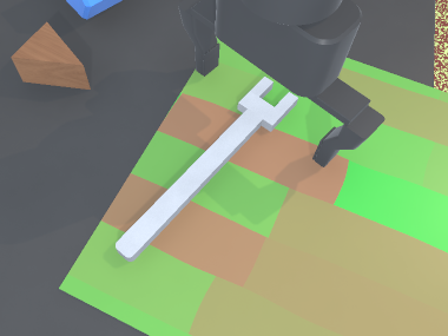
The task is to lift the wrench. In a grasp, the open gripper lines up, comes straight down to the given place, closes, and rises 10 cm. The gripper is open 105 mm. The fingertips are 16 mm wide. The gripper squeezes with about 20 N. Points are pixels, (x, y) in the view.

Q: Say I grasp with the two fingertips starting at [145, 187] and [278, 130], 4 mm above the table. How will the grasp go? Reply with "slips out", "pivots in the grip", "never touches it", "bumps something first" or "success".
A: bumps something first
